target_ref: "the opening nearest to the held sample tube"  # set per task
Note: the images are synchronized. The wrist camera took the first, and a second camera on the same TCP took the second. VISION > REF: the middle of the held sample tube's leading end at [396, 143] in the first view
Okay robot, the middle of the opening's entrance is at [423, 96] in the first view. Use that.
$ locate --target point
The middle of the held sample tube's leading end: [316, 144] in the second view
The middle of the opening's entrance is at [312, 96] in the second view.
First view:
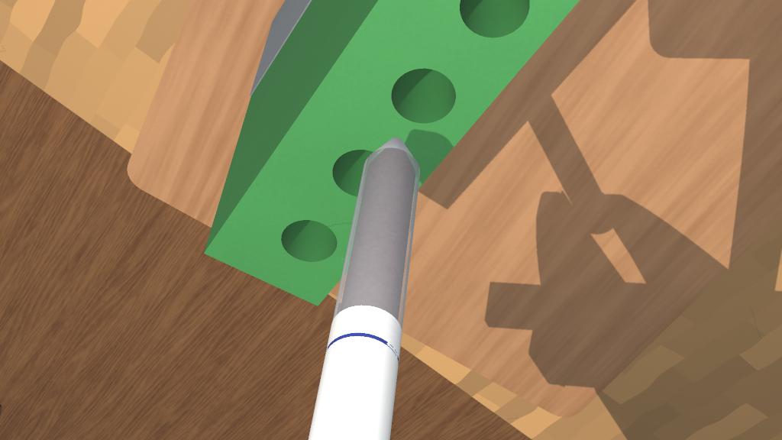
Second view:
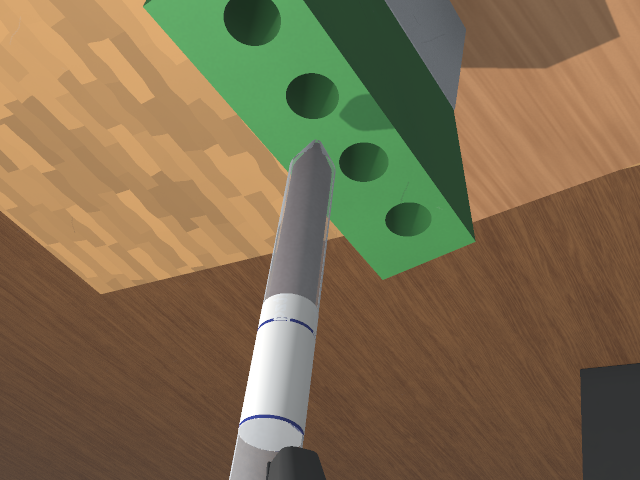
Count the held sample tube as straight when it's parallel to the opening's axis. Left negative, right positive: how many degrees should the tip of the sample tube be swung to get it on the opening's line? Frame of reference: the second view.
-2.6°

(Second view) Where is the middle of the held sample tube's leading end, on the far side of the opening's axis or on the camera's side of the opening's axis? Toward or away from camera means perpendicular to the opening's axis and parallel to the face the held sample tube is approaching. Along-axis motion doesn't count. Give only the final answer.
far side

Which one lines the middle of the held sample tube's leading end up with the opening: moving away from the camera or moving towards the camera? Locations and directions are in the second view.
towards

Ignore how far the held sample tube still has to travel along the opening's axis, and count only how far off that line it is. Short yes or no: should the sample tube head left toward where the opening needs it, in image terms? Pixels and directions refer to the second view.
Yes

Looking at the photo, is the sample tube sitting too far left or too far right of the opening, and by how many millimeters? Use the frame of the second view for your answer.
Too far right, 2.0 mm

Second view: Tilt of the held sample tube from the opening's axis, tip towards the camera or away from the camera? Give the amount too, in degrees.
towards, 2.0 degrees

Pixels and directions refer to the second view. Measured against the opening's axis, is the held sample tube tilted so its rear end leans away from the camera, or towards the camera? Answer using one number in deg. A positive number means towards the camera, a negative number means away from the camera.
-2.0

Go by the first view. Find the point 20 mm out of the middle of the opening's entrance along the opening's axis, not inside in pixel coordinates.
[421, 155]

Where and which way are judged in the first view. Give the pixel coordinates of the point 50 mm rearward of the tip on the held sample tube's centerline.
[367, 327]

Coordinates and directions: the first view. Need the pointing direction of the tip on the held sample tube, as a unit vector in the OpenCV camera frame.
[0.09, -0.62, 0.78]

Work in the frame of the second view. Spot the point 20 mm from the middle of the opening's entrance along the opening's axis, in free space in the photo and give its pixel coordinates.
[307, 145]

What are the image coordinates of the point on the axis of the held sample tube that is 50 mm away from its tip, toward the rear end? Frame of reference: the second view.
[290, 308]

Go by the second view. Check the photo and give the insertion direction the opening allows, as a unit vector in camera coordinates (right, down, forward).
[0.04, -0.69, 0.72]

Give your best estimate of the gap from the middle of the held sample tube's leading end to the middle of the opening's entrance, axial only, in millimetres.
10.8 mm

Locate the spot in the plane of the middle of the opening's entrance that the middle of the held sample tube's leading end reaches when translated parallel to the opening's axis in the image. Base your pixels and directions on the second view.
[318, 118]

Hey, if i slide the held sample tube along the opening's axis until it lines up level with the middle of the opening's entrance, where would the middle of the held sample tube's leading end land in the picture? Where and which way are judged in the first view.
[398, 111]
